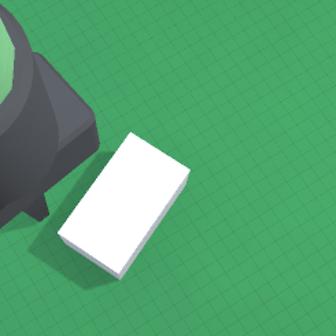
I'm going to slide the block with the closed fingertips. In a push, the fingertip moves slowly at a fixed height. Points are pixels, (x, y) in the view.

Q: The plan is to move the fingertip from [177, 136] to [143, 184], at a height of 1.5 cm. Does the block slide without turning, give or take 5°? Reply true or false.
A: true
